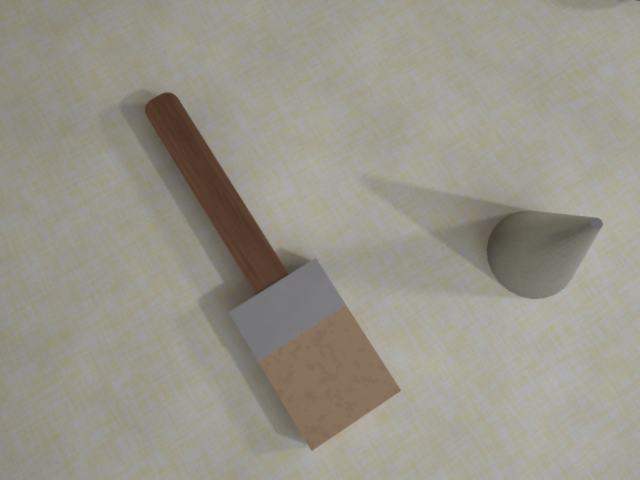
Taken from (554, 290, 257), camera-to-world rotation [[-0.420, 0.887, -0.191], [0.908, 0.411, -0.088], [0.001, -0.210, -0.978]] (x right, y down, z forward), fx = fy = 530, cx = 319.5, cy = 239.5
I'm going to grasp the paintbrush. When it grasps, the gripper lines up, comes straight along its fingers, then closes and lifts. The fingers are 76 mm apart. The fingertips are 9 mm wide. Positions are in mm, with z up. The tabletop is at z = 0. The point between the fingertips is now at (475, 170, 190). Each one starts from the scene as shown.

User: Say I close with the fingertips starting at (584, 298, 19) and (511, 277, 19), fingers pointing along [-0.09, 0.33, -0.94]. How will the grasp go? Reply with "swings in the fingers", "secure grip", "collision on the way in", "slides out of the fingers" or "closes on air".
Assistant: closes on air

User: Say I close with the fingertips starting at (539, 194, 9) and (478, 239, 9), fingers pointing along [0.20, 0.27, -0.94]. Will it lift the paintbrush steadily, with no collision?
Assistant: Yes.

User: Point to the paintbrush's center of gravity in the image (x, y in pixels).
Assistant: (272, 284)

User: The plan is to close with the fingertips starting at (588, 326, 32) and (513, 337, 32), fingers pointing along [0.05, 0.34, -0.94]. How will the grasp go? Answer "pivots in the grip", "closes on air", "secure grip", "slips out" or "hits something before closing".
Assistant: closes on air

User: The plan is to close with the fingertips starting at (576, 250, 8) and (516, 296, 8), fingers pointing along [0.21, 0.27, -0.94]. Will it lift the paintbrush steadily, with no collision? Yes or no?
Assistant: Yes

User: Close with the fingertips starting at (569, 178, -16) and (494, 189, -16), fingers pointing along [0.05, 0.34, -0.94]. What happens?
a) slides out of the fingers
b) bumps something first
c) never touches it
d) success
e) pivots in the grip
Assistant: b

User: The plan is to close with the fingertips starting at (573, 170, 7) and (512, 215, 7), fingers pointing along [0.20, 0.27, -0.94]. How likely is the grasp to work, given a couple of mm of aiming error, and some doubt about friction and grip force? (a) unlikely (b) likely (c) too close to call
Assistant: a

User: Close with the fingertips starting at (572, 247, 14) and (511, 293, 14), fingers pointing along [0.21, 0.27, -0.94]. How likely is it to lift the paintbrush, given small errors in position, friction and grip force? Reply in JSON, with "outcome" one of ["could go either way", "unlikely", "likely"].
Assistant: {"outcome": "could go either way"}
